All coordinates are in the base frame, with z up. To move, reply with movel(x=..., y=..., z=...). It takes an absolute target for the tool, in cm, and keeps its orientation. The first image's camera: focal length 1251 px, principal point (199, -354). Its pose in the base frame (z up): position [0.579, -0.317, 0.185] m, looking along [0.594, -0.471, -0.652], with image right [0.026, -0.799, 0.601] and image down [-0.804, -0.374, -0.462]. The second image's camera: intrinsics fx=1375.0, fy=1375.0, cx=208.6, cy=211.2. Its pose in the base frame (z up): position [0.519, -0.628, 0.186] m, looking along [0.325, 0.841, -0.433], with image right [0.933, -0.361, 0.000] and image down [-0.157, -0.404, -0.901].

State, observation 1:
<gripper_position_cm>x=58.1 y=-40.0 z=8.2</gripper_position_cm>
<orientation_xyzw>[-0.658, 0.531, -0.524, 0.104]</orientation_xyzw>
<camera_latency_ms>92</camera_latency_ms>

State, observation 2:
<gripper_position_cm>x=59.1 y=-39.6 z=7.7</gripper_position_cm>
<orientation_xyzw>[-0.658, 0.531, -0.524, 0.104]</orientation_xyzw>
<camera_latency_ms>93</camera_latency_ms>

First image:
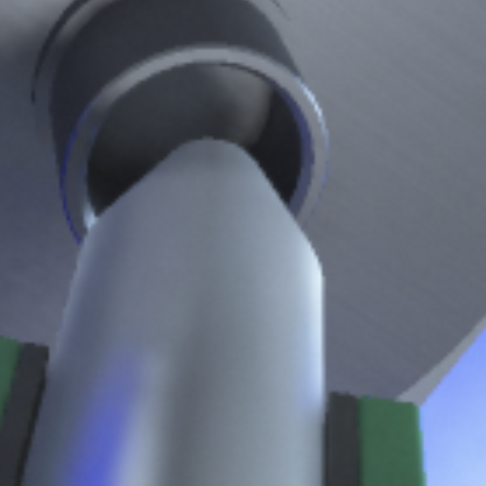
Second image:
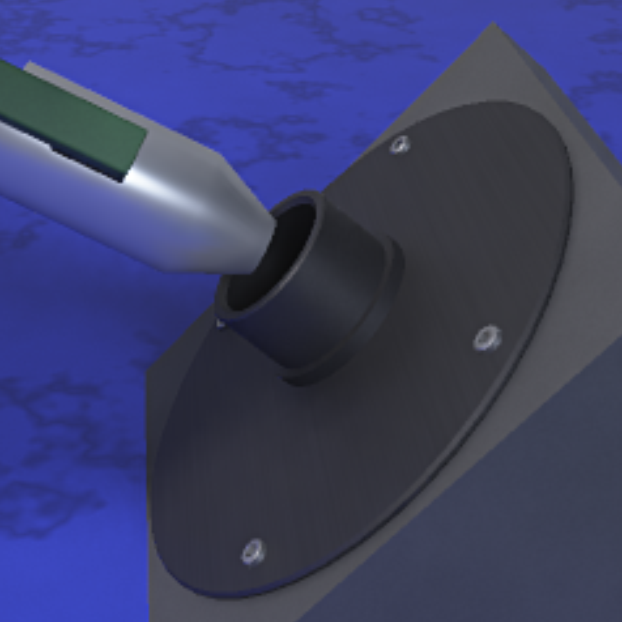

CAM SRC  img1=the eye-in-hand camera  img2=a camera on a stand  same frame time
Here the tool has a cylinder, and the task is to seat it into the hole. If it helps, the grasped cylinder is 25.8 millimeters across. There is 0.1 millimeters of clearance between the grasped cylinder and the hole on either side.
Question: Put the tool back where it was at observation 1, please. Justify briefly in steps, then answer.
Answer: Now at x=59.1 y=-39.6 z=7.7
Move by x=-1.0 y=-0.4 z=0.5
x: 59.1 - 1.0 = 58.1
y: -39.6 - 0.4 = -40.0
z: 7.7 + 0.5 = 8.2
Answer: movel(x=58.1, y=-40.0, z=8.2)

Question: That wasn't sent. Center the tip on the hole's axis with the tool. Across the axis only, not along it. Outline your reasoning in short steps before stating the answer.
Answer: Now at x=59.1 y=-39.6 z=7.7
Move by x=0.0 y=0.1 z=-0.1
x: 59.1 + 0.0 = 59.1
y: -39.6 + 0.1 = -39.5
z: 7.7 - 0.1 = 7.6
Answer: movel(x=59.1, y=-39.5, z=7.6)
